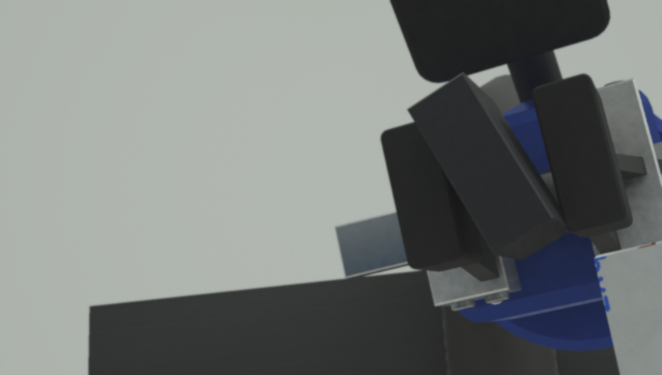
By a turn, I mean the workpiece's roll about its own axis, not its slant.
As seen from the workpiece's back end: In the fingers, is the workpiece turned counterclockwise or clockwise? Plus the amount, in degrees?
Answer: 18 deg clockwise
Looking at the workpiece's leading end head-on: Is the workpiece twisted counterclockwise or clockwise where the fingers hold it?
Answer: Counterclockwise
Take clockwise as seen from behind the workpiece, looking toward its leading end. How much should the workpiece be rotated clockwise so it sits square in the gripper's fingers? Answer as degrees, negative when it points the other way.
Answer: -18
